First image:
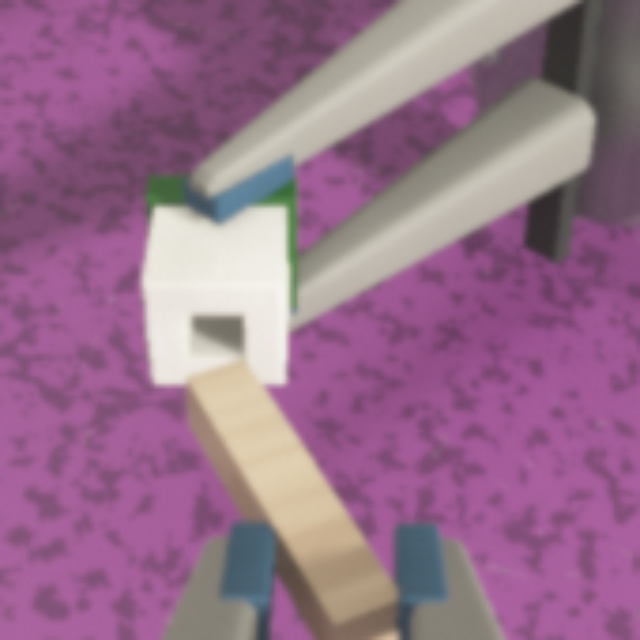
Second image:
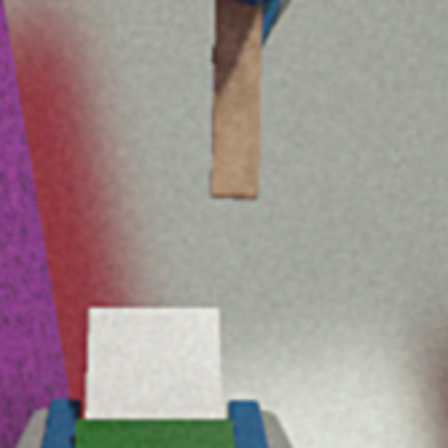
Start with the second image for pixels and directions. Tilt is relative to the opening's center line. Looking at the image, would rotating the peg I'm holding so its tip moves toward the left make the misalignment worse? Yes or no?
Yes

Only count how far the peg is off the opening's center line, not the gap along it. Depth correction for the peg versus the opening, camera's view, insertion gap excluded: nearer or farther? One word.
farther

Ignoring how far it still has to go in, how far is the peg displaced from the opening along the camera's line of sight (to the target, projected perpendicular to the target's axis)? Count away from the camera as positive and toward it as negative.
-2.0 mm

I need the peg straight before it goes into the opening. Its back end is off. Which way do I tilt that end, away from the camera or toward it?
Away from the camera.

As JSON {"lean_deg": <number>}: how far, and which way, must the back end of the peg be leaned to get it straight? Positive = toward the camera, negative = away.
{"lean_deg": -27}

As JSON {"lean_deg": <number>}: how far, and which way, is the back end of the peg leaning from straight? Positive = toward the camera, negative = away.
{"lean_deg": 27}

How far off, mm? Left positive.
-14.8 mm

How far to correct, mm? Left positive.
14.8 mm
